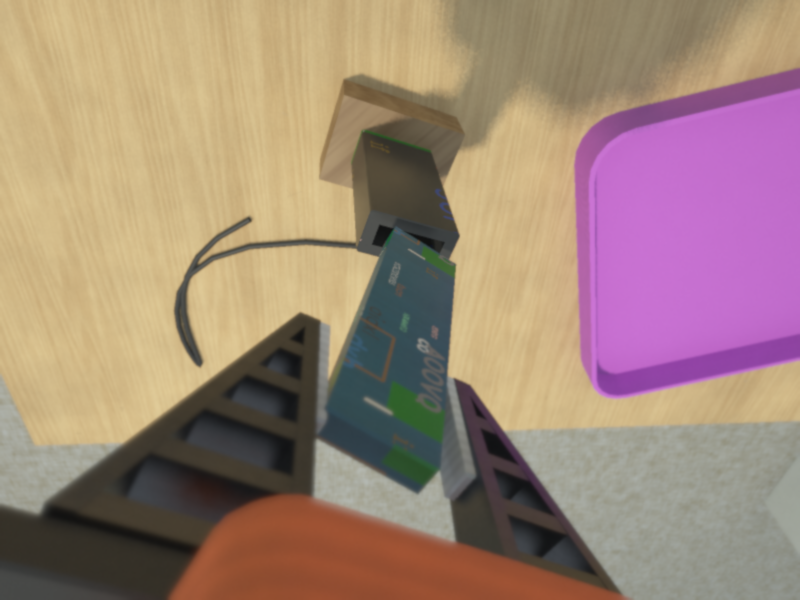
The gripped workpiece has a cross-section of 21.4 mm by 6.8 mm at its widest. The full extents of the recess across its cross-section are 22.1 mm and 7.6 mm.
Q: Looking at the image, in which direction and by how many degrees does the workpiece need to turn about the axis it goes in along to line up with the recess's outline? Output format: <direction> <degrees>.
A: counterclockwise 11.2
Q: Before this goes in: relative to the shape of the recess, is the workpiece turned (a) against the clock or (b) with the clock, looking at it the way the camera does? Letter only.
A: b
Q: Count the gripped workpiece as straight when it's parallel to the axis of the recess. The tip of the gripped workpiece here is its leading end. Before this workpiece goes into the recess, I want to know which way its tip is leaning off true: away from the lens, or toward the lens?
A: Away from the lens
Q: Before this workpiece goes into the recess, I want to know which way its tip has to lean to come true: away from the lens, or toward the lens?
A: Toward the lens
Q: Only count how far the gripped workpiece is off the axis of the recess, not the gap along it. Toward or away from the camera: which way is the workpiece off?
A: Toward the camera
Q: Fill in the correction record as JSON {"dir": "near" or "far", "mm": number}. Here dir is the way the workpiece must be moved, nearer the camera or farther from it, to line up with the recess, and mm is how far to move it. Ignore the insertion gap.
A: {"dir": "far", "mm": 2}
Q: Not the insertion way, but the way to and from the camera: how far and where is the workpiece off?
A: 2 mm too close to the camera
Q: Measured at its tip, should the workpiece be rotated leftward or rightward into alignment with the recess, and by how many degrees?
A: Leftward, 9.5°
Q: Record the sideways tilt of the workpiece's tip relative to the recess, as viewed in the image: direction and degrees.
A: Right, 9.5°
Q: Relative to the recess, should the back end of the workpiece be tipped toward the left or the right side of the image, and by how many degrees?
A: Toward the right side, 9.5 degrees
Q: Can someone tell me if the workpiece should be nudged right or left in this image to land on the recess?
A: It should be nudged left.
